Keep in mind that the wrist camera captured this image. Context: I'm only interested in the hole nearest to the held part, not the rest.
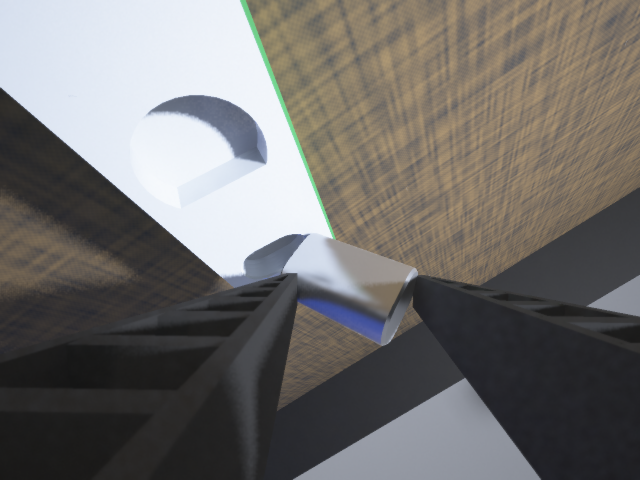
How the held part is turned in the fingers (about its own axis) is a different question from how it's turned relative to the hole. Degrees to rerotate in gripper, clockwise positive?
+23.8°
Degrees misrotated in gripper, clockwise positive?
-23.8°
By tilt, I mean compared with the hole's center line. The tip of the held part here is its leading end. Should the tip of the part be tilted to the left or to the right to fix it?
The tip should be tilted to the right.
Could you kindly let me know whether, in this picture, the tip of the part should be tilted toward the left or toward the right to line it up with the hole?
The tip should be tilted toward the right.
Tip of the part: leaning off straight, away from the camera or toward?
Away
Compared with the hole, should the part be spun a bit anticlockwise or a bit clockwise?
anticlockwise
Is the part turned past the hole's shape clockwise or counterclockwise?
clockwise
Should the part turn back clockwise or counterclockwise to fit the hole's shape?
counterclockwise
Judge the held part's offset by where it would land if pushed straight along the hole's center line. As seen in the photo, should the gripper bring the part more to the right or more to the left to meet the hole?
It should bring it more to the left.
